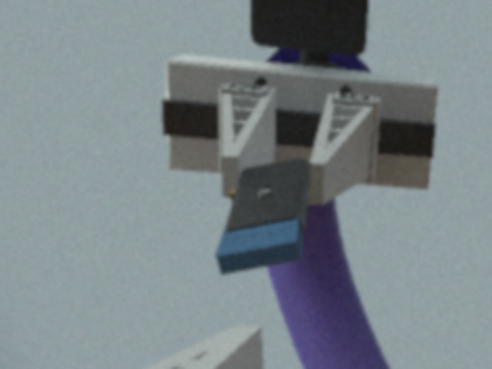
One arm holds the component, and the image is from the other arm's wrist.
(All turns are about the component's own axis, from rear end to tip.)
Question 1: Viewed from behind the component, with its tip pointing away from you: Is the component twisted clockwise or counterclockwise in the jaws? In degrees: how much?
clockwise, 15 degrees
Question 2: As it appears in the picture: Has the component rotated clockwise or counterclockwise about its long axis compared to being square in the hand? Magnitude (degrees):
counterclockwise, 15 degrees
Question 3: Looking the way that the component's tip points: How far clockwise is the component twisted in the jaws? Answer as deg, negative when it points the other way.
15
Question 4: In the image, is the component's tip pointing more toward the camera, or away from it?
toward
